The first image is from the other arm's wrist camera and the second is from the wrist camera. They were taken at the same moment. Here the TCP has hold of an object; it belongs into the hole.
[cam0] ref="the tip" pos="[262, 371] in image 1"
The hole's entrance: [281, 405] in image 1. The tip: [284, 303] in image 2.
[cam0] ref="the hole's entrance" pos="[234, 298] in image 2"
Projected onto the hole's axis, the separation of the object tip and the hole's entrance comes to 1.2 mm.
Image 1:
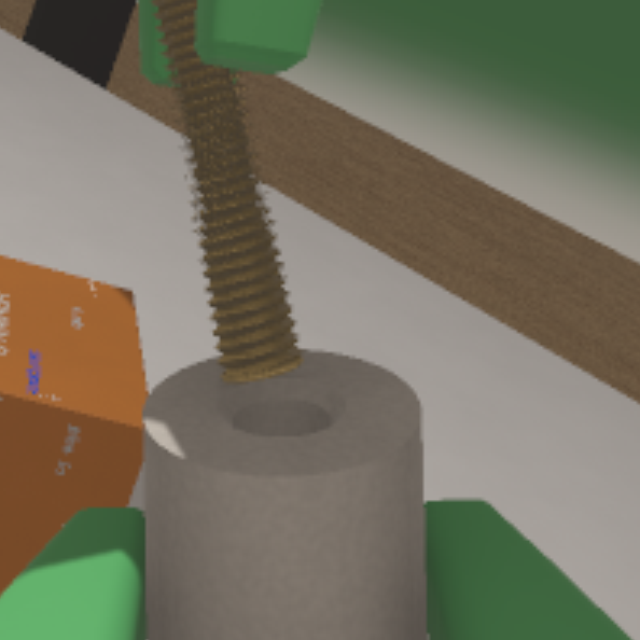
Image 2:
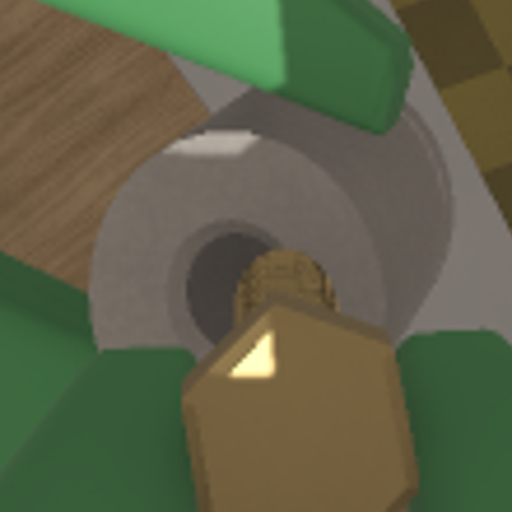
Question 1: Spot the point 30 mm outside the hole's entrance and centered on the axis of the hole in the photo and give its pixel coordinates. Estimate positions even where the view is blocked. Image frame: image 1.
[274, 63]

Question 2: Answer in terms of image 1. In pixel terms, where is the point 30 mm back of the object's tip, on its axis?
[199, 45]

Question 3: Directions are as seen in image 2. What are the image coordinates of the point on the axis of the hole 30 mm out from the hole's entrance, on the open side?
[102, 436]

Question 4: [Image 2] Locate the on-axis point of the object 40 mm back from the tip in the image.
[299, 435]

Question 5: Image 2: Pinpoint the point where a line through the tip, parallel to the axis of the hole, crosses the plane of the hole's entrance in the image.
[288, 299]

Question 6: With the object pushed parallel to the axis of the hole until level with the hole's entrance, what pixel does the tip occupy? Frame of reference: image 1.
[263, 385]

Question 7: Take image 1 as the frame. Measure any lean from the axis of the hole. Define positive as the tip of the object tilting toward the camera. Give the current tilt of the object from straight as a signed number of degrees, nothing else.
13

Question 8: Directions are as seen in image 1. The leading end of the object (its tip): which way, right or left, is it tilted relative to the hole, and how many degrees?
Right, 11°

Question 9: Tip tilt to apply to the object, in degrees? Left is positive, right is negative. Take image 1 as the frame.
+11°

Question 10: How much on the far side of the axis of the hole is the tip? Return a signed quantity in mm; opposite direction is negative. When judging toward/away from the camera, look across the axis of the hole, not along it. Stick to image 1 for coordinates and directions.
4

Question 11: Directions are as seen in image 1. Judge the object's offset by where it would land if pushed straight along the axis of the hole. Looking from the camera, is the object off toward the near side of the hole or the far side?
Far side

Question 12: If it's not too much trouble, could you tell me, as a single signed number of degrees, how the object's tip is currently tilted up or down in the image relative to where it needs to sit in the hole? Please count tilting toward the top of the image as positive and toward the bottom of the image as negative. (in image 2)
-6°

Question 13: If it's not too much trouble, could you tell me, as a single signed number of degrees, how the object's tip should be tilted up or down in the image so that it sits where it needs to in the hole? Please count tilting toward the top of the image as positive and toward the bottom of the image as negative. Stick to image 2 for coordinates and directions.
+6°
